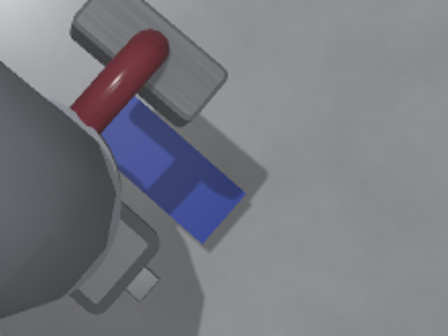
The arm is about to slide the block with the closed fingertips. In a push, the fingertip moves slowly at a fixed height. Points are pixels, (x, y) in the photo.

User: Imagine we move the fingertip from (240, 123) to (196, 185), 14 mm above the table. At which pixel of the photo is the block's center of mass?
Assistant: (161, 163)

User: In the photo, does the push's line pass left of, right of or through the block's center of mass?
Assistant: Right of it

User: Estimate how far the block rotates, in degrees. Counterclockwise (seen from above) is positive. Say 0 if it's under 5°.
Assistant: -24
